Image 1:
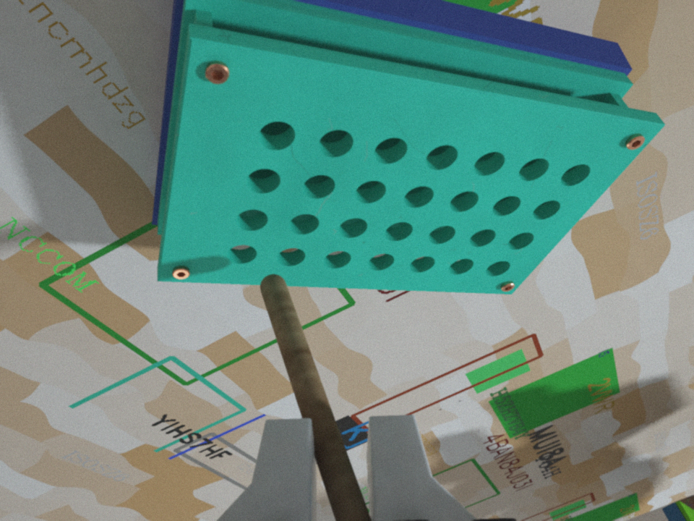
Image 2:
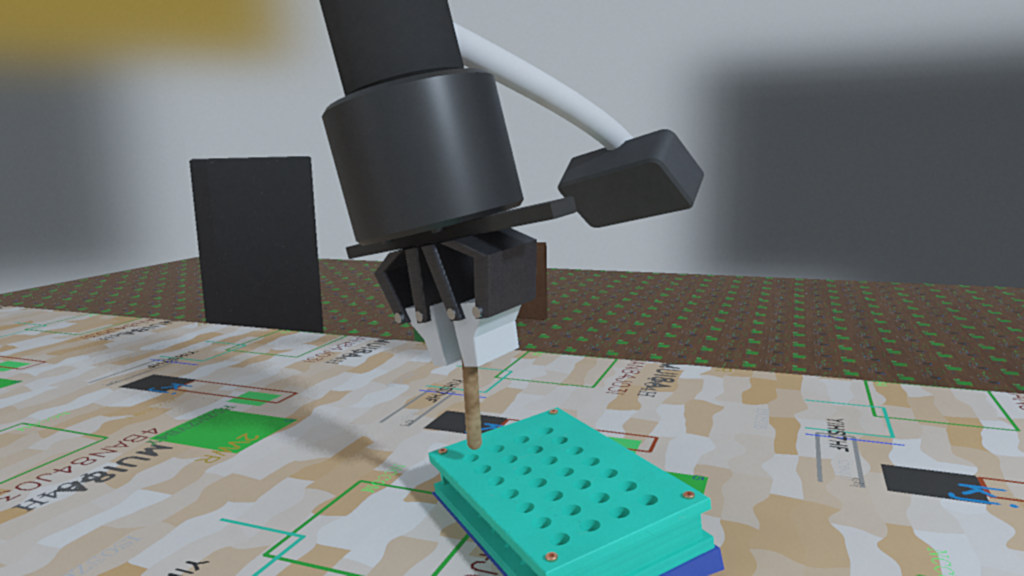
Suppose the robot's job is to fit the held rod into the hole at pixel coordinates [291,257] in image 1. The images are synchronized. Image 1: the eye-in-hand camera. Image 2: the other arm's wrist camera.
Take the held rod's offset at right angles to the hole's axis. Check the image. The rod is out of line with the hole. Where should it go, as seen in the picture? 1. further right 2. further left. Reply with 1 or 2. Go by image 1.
1

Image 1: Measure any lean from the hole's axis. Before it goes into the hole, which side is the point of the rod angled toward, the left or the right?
It's angled toward the left.

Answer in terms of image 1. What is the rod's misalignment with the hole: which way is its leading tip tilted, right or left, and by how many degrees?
Left, 9 degrees

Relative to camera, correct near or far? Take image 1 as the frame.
Far
